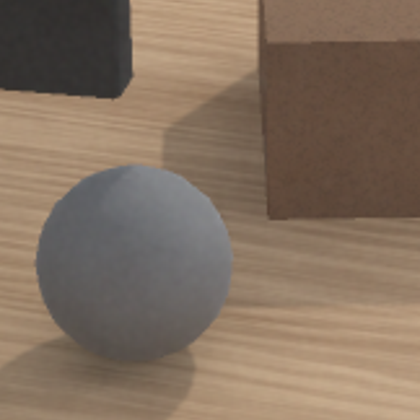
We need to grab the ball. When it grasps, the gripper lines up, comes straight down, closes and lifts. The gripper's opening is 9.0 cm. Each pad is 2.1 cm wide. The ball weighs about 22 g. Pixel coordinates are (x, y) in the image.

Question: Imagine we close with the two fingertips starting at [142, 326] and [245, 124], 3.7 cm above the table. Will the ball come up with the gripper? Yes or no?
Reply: No
